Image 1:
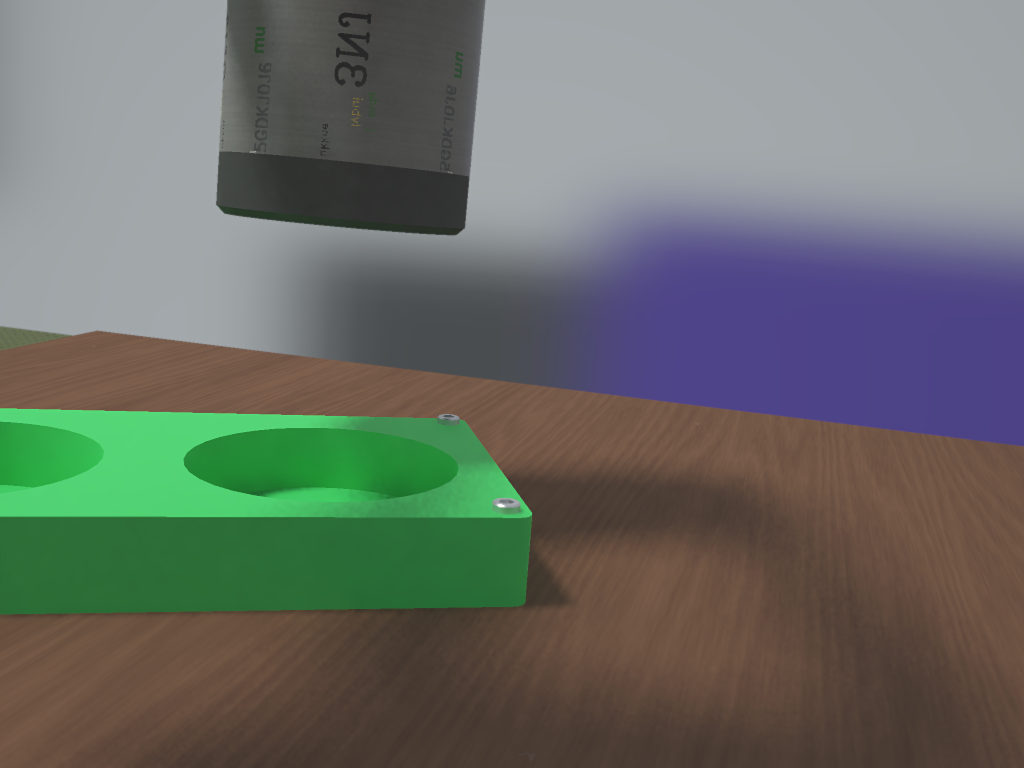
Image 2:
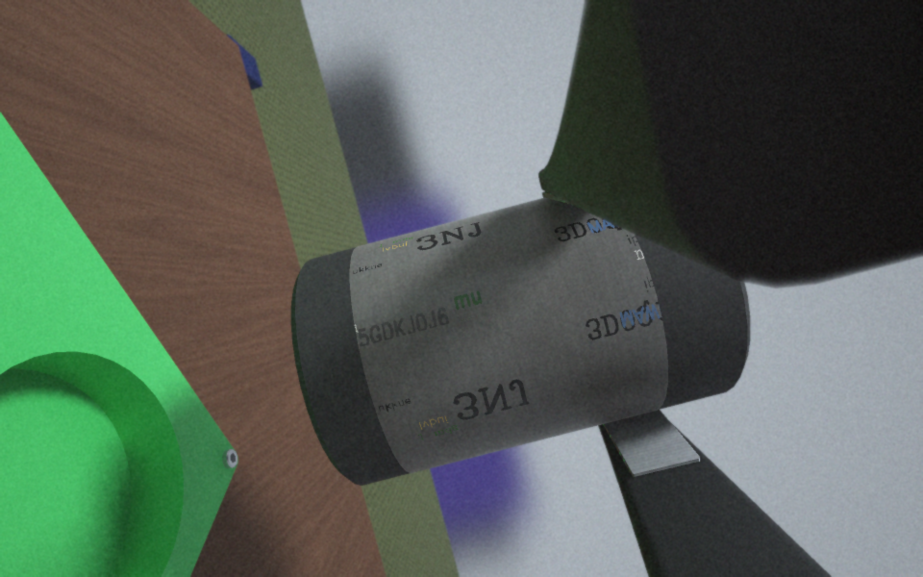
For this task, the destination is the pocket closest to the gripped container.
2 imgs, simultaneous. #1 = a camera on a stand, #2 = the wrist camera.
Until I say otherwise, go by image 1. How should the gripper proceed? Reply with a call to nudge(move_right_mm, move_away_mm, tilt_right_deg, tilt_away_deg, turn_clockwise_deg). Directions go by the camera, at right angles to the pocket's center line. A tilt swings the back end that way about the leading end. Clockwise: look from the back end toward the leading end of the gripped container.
nudge(-2.0, -28.2, -2, -2, 0)
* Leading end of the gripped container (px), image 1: (342, 223)
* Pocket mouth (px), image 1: (323, 460)
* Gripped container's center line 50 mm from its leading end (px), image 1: (356, 28)
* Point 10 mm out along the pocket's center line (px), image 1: (325, 421)
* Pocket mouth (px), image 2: (89, 487)
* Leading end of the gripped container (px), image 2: (337, 369)
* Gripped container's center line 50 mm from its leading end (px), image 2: (506, 326)
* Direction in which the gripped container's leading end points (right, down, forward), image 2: [-0.97, 0.25, 0.01]
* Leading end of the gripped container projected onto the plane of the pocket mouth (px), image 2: (153, 418)
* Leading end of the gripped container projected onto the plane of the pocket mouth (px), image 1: (332, 433)
